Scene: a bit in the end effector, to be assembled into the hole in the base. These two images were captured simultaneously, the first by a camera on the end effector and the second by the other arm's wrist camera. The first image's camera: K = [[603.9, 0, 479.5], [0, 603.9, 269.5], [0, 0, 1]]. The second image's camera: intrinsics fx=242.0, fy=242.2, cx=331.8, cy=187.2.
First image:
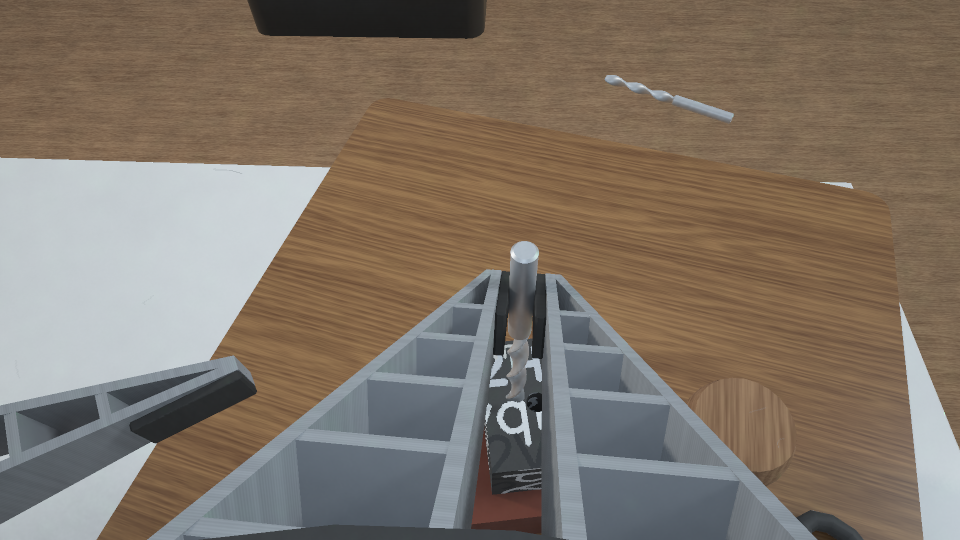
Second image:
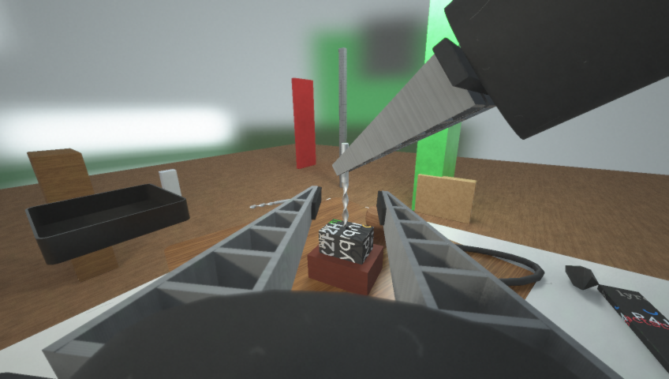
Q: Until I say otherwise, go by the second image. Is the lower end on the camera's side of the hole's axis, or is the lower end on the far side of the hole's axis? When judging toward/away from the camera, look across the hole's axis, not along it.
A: camera's side
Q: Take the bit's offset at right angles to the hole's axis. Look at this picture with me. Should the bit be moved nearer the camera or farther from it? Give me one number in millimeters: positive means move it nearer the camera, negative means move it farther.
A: -6.8 mm
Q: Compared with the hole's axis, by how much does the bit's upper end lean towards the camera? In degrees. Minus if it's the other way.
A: 0
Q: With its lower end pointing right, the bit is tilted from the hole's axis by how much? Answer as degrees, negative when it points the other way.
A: 0
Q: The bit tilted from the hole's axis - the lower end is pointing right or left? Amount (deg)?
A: 0°
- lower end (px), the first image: (515, 397)
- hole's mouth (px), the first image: (536, 402)
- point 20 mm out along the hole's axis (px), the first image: (540, 375)
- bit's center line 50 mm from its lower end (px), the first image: (520, 315)
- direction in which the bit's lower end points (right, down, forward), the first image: [0.02, 0.58, 0.81]
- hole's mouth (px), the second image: (348, 228)
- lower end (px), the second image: (345, 225)
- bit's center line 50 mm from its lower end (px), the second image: (345, 174)
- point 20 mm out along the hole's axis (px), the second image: (348, 209)
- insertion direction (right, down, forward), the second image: [0.01, 0.95, 0.30]
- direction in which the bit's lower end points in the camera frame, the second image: [0.02, 0.95, 0.30]
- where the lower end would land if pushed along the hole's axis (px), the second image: (345, 231)
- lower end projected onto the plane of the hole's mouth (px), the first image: (514, 404)
